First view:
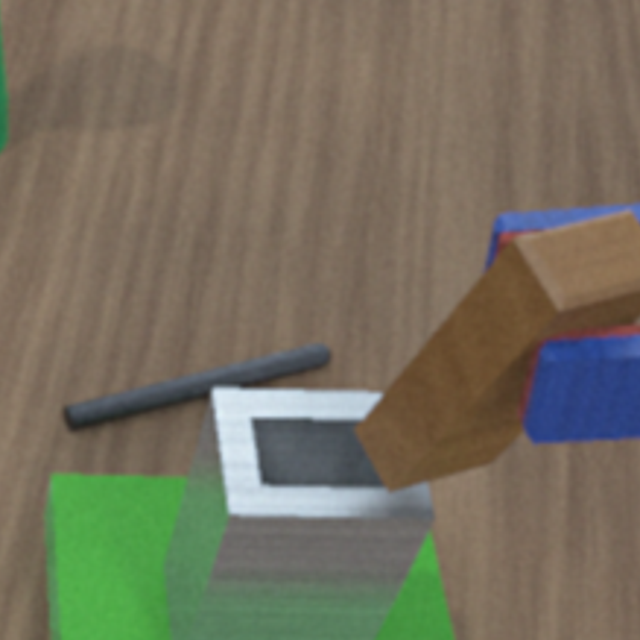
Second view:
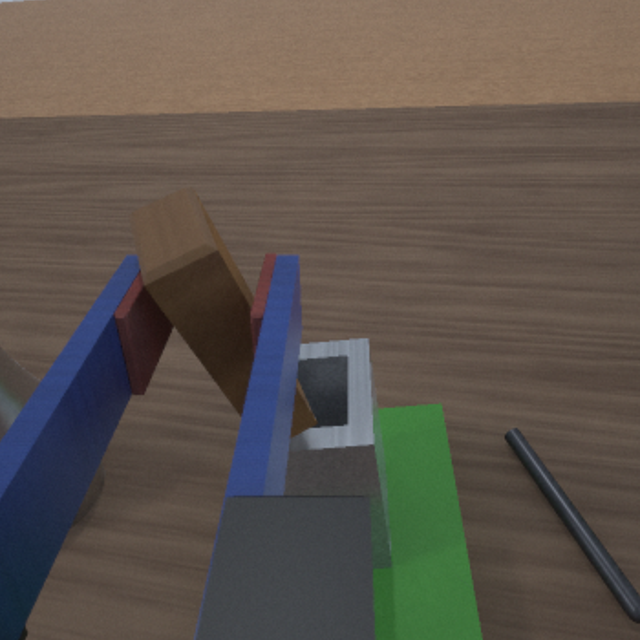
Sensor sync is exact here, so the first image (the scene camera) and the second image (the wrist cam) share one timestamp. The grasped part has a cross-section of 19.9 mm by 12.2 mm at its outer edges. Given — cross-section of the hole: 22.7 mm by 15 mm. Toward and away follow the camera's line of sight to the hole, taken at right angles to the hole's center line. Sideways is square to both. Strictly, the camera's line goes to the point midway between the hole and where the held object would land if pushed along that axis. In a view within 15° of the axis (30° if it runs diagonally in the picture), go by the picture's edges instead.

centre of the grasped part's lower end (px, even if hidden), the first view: (419,449)
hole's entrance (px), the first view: (321,452)
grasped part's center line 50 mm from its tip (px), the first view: (574,282)
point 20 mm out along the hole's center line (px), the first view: (348,380)
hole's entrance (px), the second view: (319,390)
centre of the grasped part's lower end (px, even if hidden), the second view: (280,405)
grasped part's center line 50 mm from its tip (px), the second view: (185,255)
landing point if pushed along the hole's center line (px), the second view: (288,434)
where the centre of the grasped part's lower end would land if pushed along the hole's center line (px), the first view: (401,487)
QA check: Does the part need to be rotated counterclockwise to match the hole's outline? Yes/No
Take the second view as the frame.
No
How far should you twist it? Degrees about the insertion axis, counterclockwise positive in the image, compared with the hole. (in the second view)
-22
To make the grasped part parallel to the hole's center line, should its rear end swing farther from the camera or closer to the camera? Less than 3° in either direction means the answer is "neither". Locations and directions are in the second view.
farther
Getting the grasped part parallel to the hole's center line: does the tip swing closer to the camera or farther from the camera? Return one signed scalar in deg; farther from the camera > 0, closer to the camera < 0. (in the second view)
-6
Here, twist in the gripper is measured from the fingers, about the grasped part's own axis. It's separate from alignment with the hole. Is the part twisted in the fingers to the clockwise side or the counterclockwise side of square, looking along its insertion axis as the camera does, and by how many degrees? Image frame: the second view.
the counterclockwise side, 24 degrees
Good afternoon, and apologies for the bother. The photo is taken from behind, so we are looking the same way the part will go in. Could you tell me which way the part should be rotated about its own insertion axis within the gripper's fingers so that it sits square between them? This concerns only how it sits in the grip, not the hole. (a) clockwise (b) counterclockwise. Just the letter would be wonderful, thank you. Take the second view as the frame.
a
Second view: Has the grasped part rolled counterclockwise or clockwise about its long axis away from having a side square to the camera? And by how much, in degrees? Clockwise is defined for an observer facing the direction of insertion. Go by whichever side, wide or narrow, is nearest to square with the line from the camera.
clockwise, 8°
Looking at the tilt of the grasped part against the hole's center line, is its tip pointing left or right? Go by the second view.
right
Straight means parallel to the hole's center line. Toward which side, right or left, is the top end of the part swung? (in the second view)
left
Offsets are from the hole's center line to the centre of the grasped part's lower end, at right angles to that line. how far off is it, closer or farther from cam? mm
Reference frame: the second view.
closer, 10.5 mm
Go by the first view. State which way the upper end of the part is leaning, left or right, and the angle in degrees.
Right, 11 degrees
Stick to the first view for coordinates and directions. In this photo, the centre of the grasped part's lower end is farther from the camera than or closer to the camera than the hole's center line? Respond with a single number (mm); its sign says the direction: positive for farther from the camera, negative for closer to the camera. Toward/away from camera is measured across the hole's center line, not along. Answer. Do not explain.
-0.7
